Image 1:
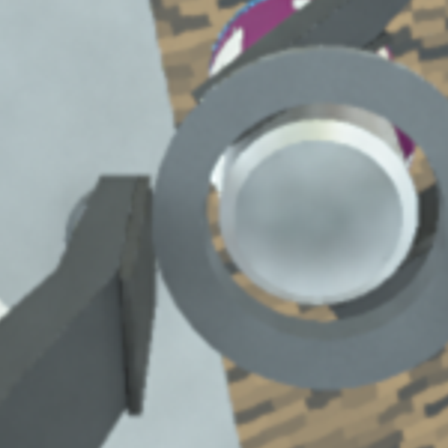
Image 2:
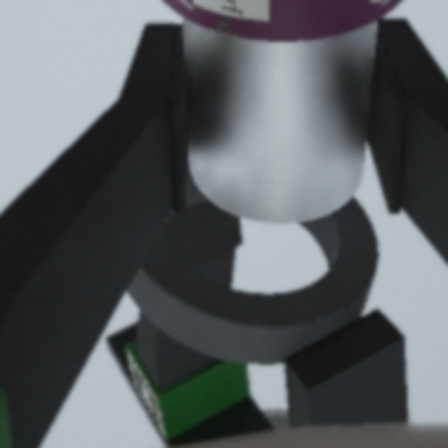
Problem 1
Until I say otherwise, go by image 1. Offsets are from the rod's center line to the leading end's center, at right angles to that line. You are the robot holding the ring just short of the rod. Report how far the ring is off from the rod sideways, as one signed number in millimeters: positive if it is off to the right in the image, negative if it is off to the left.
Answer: +0.7 mm

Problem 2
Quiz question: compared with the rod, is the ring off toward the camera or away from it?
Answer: Toward it

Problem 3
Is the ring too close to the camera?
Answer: Yes.

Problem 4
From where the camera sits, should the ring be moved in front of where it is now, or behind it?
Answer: behind

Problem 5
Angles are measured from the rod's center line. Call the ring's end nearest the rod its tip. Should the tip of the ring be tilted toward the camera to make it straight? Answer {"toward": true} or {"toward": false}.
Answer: {"toward": true}
